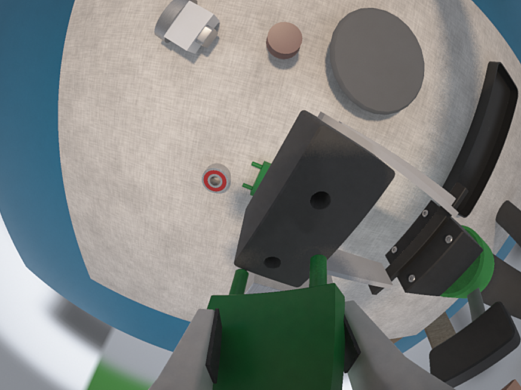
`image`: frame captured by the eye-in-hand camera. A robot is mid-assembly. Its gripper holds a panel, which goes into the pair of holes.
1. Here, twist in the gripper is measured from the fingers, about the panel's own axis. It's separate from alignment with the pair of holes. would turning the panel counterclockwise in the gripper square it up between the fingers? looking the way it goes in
no
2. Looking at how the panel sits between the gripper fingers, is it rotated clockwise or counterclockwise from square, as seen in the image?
Counterclockwise
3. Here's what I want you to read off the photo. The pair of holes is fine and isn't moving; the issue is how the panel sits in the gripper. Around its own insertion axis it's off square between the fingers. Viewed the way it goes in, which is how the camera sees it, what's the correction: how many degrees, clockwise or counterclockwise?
32.8 degrees clockwise
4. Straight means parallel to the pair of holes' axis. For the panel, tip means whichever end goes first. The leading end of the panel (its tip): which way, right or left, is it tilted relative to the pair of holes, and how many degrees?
Right, 7.7°
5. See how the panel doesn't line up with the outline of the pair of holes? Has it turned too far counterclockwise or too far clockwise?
clockwise
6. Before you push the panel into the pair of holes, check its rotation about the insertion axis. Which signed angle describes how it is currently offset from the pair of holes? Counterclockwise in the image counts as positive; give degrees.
-32.4°
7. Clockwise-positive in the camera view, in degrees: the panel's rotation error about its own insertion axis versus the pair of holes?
32.4°
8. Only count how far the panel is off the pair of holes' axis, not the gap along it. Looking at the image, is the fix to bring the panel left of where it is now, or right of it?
The fix is to bring it right.
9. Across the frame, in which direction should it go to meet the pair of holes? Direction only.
right
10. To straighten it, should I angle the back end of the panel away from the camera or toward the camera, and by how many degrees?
Toward the camera, 11.9 degrees
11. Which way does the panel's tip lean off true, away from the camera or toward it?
Toward
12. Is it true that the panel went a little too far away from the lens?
Yes
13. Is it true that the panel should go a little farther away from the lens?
No
